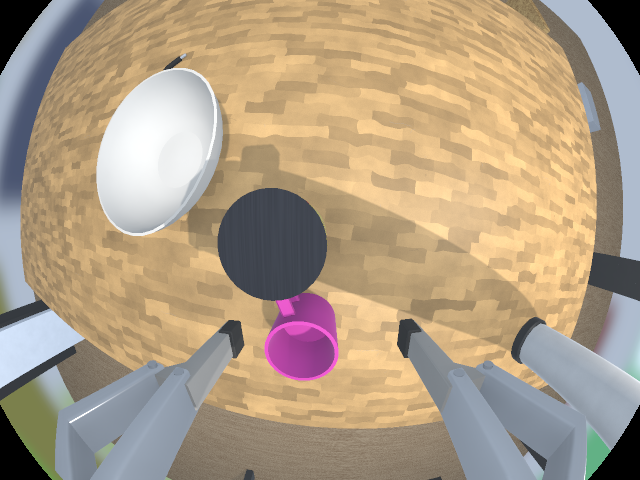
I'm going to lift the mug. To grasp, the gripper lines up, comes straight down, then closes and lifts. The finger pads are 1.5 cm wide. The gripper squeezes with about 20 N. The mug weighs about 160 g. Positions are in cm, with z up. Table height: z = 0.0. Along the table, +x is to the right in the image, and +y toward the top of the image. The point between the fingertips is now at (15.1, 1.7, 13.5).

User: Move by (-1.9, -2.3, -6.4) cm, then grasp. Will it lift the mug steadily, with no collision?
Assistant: No

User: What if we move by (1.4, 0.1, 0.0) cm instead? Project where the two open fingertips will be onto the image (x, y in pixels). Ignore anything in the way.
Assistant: (264, 333) and (419, 328)

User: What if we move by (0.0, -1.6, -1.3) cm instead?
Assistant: (252, 344) and (389, 343)

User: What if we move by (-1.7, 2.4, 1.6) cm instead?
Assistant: (200, 304) and (380, 308)

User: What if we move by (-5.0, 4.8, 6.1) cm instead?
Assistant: (87, 272) and (296, 289)

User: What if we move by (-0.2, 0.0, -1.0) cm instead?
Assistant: (245, 326) and (390, 325)

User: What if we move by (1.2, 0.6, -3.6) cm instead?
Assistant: (273, 304) and (399, 301)

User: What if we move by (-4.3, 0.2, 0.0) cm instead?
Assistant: (183, 321) and (324, 332)

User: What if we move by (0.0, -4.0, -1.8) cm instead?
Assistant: (257, 367) and (383, 367)
